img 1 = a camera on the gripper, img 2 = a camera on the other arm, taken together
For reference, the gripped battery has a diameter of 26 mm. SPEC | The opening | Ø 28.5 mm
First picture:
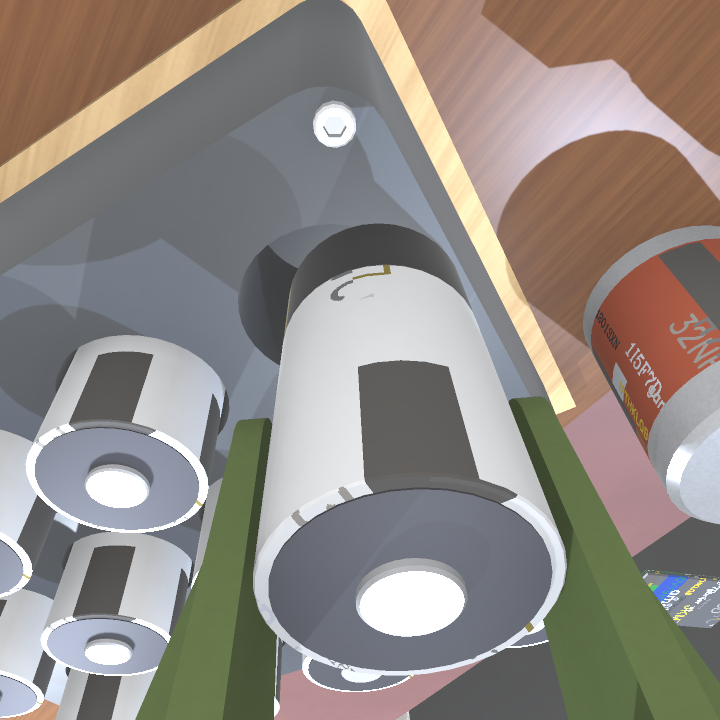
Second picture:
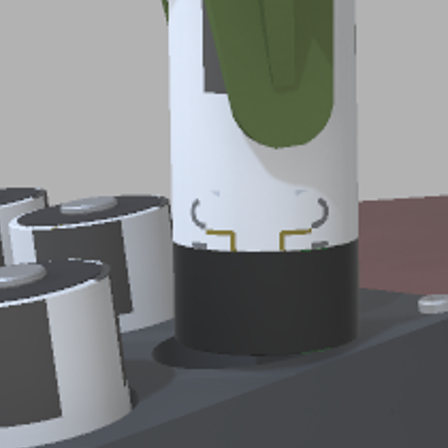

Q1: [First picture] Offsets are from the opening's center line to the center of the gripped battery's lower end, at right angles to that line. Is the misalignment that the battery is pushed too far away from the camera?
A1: No
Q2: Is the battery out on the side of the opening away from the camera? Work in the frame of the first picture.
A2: No
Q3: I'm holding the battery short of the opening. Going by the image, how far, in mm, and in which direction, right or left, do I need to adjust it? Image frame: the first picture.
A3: 6.7 mm, left
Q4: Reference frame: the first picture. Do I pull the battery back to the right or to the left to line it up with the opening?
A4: left
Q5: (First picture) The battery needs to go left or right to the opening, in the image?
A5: Left
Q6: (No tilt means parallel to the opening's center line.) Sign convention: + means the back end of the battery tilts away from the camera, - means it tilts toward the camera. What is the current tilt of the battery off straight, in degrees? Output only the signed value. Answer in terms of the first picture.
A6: -7
